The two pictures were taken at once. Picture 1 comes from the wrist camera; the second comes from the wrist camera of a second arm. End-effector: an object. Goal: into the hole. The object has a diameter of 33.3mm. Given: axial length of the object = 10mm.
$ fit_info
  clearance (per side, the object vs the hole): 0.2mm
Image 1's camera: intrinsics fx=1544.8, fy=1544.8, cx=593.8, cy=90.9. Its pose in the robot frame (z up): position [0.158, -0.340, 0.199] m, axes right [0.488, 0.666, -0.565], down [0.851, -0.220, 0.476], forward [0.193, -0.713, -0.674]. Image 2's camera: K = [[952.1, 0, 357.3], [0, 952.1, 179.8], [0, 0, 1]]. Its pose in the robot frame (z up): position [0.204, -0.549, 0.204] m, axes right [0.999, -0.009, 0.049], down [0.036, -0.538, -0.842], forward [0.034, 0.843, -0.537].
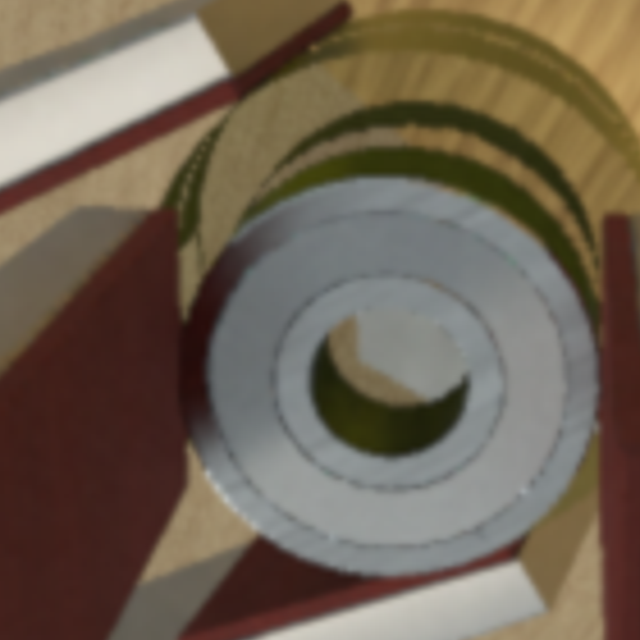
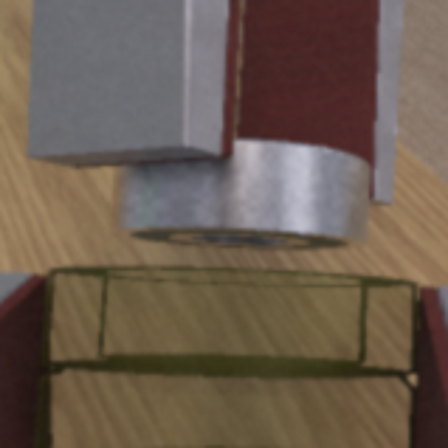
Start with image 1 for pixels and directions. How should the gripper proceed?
It's lined up and straight, so push it straight in.
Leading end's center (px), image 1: (403, 335)
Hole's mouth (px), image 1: (408, 313)
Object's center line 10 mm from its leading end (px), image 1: (389, 382)
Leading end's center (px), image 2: (240, 240)
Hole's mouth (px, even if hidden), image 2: (237, 278)
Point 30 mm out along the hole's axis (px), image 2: (248, 54)
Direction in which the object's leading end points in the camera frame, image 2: [-0.03, 0.99, -0.15]
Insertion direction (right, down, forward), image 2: [-0.03, 0.99, -0.15]
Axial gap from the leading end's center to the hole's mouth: 4.9 mm
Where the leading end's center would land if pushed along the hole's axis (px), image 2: (238, 278)
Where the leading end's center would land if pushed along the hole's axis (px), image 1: (409, 314)
